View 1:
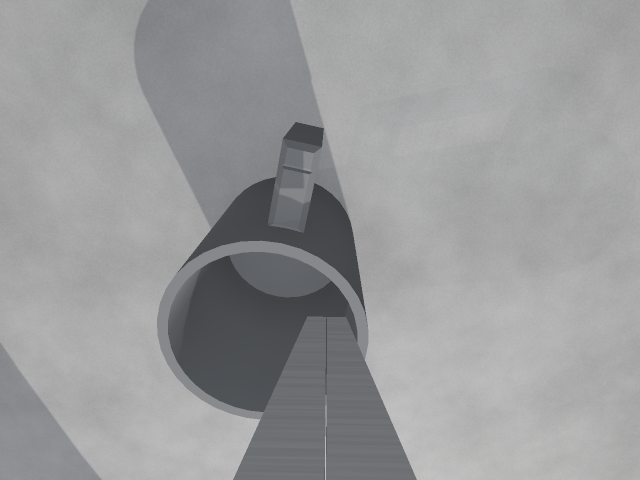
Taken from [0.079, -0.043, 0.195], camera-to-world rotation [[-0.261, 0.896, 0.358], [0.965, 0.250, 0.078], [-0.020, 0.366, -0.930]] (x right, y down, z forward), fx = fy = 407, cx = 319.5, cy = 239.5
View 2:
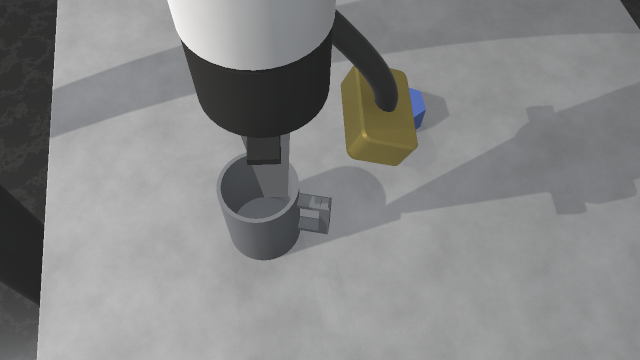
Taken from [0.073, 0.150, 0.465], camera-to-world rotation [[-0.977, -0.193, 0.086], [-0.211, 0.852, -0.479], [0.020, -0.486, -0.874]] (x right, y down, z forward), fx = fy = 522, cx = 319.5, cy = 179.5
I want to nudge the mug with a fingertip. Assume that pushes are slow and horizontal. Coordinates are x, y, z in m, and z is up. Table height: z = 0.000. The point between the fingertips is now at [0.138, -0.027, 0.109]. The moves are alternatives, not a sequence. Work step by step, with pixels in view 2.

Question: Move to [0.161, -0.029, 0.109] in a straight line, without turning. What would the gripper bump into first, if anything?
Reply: Path of the gripper's tip: [276, 192] to [248, 184]
Height above the table: 0.109 m to 0.109 m
Nothing is in the way.
Answer: Nothing

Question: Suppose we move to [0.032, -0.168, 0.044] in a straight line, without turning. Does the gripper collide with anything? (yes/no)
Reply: Path of the gripper's tip: [276, 192] to [419, 120]
Height above the table: 0.109 m to 0.044 m
Nothing is in the way.
Answer: no

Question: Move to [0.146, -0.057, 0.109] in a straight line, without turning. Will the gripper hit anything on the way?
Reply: Path of the gripper's tip: [276, 192] to [276, 158]
Height above the table: 0.109 m to 0.109 m
Nothing is in the way.
Answer: No.

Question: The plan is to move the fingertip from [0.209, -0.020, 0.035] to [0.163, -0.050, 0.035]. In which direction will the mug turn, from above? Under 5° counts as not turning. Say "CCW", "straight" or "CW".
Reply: Center of mass: [269, 211]
Path: [202, 222] to [260, 203]
Looking along the push, its line passes 0.012 m left of the center of mass.
Pushing on the left turns it clockwise.
Answer: CW

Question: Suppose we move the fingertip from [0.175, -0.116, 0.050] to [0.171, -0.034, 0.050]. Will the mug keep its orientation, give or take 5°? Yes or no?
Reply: Center of mass: [269, 211]
Path: [264, 133] to [245, 210]
Looking along the push, its line passes 0.019 m right of the center of mass.
Pushing on the right turns it counterclockwise.
Answer: No
